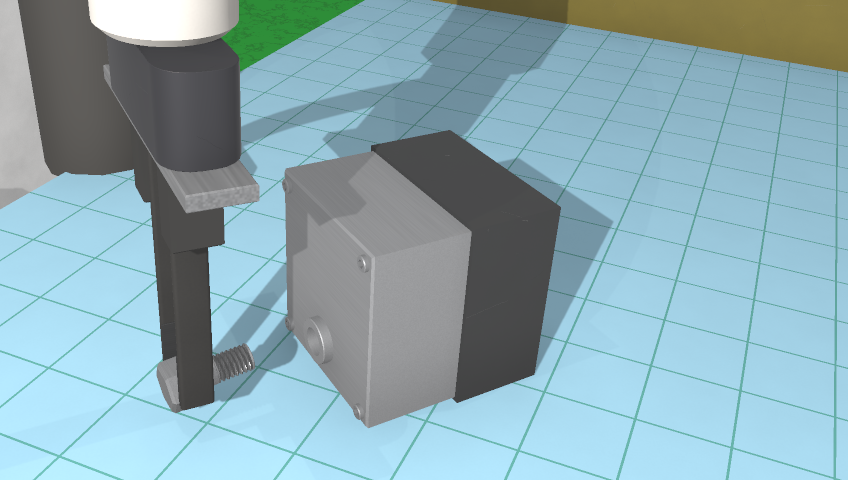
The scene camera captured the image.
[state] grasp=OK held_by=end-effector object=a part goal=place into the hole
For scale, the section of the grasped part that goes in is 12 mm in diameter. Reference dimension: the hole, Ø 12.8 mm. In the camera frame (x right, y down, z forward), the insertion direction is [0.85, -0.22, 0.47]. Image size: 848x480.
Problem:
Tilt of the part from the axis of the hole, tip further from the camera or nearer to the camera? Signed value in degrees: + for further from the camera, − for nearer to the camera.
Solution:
-2

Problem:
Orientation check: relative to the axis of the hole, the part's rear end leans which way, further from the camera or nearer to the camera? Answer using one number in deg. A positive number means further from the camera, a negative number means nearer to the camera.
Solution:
2

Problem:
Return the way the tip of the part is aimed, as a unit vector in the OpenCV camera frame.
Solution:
[0.85, -0.31, 0.44]

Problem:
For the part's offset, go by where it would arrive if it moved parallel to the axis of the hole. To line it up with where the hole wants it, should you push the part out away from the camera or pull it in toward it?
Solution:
Push out

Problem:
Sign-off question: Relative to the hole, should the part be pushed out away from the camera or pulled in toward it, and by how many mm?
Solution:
Out away from the camera, 3.5 mm

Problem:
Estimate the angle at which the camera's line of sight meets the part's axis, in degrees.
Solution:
76 deg

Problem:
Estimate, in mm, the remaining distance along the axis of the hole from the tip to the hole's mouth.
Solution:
29.7 mm

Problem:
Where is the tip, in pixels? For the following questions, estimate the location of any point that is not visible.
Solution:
[249, 356]

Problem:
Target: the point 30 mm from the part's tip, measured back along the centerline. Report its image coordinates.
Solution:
[179, 383]

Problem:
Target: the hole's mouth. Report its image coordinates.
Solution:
[313, 341]

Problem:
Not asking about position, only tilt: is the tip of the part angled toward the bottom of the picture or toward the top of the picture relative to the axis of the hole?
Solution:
Up

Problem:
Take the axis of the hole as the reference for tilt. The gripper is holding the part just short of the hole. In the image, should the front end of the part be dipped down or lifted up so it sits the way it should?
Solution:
down

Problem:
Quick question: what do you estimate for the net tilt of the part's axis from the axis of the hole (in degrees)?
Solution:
5 deg
